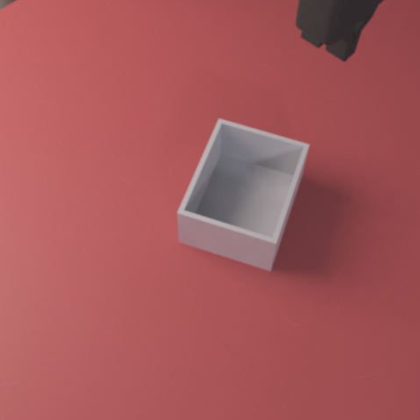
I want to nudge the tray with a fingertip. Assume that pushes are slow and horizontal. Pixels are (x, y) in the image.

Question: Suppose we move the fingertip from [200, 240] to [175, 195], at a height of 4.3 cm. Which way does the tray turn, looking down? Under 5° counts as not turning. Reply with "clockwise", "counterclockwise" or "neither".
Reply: clockwise
